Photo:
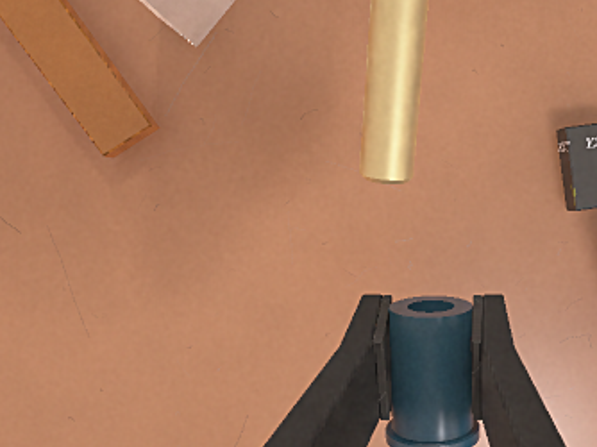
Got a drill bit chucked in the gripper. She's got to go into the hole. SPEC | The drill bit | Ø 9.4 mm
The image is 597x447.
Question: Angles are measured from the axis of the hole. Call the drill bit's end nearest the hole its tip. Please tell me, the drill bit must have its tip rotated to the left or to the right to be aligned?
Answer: To the right.
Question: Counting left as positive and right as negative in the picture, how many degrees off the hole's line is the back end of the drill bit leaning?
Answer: -5.9°
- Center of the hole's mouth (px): (431, 306)
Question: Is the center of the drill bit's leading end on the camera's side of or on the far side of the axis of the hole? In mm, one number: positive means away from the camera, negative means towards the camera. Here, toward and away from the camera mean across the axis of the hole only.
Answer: -27.8
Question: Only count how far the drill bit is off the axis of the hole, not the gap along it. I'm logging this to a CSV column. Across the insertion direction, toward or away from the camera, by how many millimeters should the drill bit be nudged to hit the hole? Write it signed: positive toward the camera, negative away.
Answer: -27.8
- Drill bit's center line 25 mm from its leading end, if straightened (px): (382, 31)
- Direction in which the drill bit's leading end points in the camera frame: [-0.11, 0.95, 0.28]
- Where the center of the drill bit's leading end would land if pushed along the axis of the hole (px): (390, 347)
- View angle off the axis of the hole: 75.0 degrees
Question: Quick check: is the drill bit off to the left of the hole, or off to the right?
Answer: It's off to the left.
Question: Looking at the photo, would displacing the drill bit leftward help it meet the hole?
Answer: No
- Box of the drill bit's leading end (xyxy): [364, 175, 407, 184]
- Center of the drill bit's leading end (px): (386, 179)
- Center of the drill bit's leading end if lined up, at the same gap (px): (428, 165)
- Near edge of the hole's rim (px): (431, 312)
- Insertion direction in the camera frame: [0.00, 0.98, 0.19]
